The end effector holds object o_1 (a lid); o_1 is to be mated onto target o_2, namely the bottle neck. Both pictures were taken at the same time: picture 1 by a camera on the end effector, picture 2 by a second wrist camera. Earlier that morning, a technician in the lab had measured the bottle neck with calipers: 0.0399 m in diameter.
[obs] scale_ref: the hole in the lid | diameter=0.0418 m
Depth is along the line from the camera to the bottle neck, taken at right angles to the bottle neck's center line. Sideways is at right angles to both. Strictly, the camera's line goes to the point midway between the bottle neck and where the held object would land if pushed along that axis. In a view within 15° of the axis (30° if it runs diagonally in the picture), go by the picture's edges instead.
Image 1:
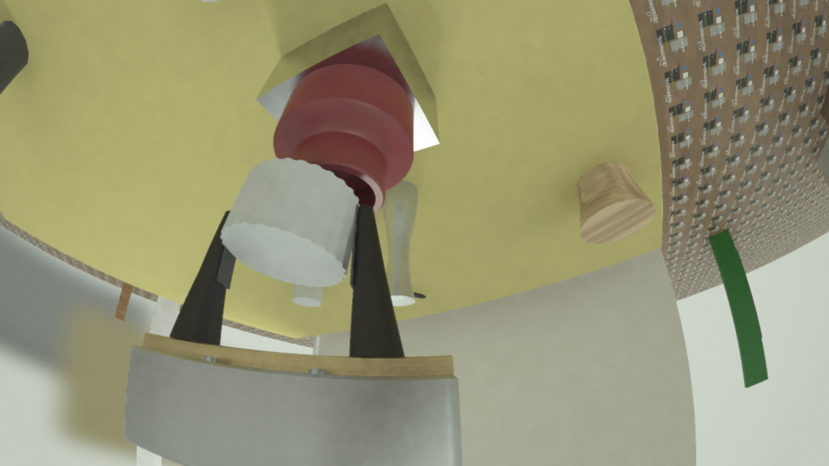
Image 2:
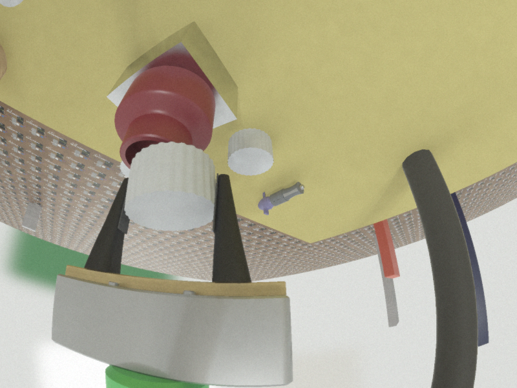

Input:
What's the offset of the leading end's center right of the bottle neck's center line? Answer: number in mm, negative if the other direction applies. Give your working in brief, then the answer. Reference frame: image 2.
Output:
Leading end at x=172, y=170, bottle neck at x=153, y=160
Gap along the axis ≈ 4.5 mm
Pushed straight on, it lands at x=174, y=164
Its miss has a component of 21.1 px right
Scale that way ≈ 1.79 px/mm
Offset = 21.1 / 1.79 = 11.8 mm
Answer: 11.8
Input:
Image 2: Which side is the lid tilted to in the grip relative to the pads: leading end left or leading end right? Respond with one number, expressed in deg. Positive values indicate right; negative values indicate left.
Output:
-8
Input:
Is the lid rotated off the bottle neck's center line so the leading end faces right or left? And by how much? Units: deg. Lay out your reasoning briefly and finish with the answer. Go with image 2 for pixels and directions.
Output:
Leading end at x=172, y=170
20 mm back along its center line: x=171, y=204
If it were straight, that would be at x=166, y=204
The difference has a component of 4.4 px right
At about 1.99 px/mm, that's 4.4 / 1.99 = 2.2 mm
Its rear end leans asin(2.2 / 20) = 6° that way, so its leading end points left
Answer: Left, 6 degrees
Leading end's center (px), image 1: x=302, y=200
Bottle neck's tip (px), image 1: x=334, y=197
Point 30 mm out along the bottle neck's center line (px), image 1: x=323, y=267
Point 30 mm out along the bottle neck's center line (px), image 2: x=141, y=211
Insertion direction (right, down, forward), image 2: [-0.05, -0.87, 0.49]
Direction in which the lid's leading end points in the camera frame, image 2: [-0.16, -0.87, 0.46]
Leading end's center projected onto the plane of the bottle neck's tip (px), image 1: x=304, y=190
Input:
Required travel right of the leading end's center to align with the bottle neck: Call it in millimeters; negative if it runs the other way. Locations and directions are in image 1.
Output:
11.8
